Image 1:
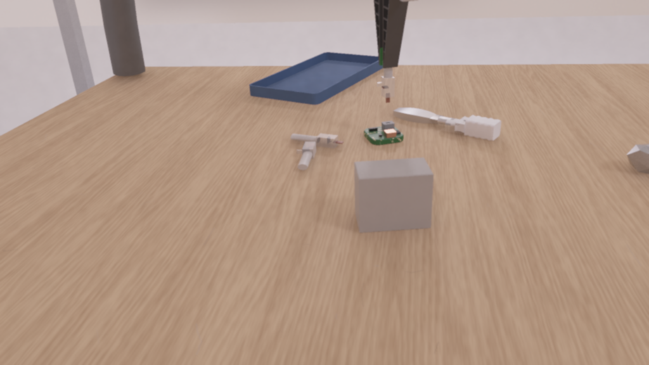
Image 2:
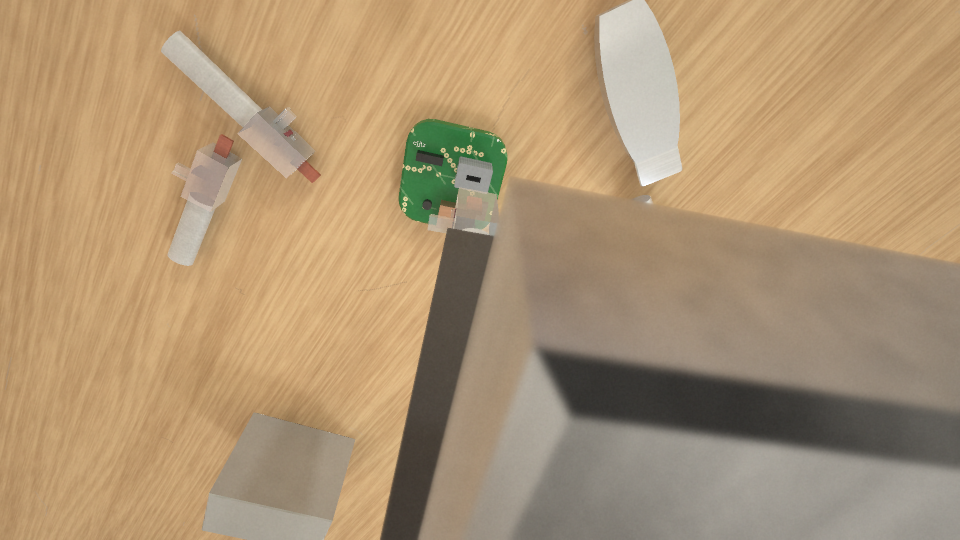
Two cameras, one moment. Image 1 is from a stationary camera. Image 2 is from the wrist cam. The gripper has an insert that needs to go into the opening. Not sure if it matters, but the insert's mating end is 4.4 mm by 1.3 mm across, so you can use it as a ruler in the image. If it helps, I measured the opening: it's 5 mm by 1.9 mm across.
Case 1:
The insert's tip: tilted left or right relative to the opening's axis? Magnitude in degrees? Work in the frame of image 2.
Left, 0.1°
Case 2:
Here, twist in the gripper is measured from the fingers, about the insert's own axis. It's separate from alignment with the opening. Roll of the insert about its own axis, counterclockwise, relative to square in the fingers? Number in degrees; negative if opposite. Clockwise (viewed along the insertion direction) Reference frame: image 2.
0.0
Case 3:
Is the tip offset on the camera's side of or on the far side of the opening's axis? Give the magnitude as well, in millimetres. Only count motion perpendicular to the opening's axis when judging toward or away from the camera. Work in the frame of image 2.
Camera's side, 1 mm
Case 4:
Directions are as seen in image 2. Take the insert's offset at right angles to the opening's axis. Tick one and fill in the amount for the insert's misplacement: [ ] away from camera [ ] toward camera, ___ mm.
Toward camera, 1 mm
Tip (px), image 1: (387, 102)
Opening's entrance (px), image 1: (388, 122)
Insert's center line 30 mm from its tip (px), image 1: (388, 74)
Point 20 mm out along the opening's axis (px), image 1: (388, 104)
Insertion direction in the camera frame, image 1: [0.04, 0.90, 0.44]
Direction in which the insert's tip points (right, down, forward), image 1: [0.04, 0.90, 0.44]
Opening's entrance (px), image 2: (473, 178)
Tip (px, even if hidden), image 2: (474, 198)
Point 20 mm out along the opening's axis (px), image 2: (473, 200)
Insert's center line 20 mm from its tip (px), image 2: (474, 227)
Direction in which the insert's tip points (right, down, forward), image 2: [-0.01, -0.51, 0.86]
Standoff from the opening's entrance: 22 mm
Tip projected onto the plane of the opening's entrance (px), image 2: (474, 175)
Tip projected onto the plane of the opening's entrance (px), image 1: (387, 122)
